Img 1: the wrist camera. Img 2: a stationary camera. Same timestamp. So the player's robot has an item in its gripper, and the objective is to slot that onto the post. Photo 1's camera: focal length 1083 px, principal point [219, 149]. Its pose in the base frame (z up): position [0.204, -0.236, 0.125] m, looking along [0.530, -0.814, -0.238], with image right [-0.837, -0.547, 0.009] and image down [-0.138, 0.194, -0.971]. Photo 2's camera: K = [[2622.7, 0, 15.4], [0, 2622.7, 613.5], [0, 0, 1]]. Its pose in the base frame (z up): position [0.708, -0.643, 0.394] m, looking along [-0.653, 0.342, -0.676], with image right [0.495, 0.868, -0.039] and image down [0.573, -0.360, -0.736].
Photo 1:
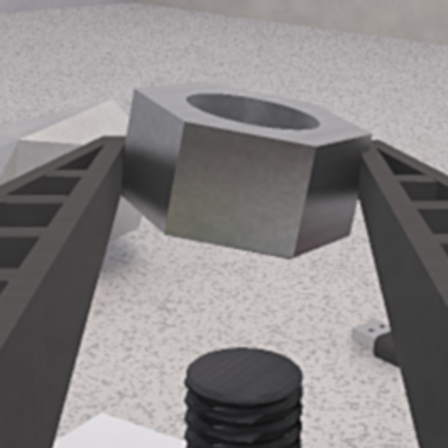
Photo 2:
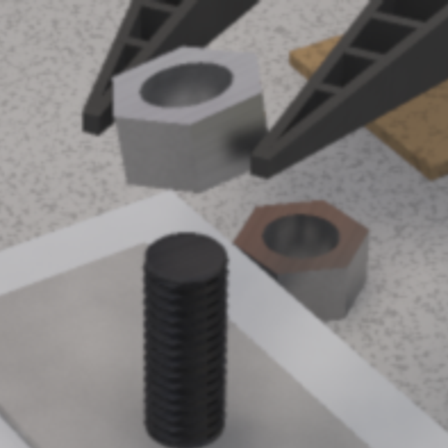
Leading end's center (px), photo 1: [232, 215]
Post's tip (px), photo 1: [244, 370]
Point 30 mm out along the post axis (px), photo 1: [247, 193]
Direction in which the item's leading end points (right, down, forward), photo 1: [-0.18, 0.95, 0.24]
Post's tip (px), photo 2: [185, 254]
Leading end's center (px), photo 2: [197, 153]
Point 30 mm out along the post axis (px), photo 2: [186, 141]
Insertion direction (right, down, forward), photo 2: [0.04, 0.74, 0.68]
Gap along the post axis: 26.8 mm
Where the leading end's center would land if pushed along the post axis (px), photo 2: [196, 253]
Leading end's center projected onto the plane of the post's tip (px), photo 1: [230, 373]
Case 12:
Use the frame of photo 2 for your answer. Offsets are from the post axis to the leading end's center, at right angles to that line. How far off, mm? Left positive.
-2.5 mm
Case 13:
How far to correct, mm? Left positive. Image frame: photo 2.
2.5 mm
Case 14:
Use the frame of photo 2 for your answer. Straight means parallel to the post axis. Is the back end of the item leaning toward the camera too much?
No
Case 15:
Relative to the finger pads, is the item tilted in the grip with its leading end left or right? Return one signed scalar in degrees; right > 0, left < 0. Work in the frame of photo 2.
10
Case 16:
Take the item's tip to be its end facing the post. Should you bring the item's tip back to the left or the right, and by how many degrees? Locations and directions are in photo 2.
The left, 9°
